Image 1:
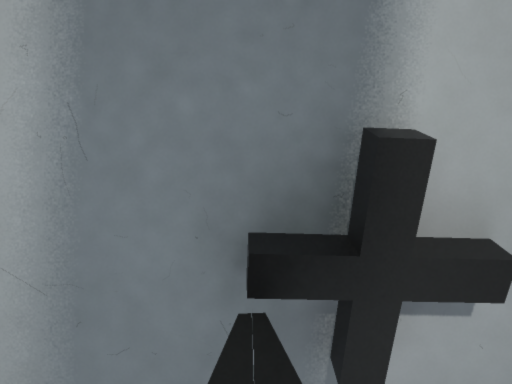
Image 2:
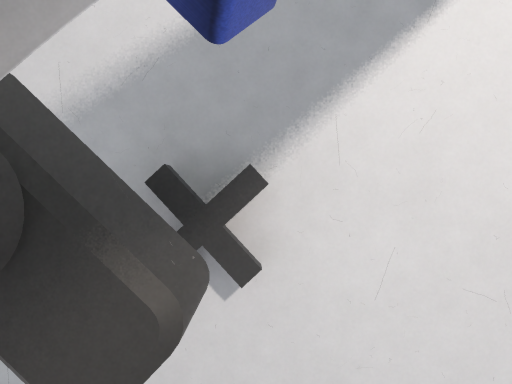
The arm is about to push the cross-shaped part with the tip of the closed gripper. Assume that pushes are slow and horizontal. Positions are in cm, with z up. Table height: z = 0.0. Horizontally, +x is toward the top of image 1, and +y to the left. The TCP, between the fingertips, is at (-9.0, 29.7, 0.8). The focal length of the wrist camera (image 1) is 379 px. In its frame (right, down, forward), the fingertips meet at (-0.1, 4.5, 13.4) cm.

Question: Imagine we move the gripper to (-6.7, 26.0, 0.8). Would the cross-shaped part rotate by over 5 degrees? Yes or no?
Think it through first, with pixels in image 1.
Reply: The push goes from (252, 319) to (362, 261).
In image 1, it goes mostly right.
The center of mass is at (374, 267).
The push's line passes above the center of mass.
Pushing right, above the center of mass, turns it clockwise.
Answer: Yes

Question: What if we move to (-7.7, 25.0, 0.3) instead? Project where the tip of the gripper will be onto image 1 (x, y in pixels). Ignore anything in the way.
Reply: (384, 276)

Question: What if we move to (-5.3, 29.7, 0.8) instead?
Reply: (251, 225)
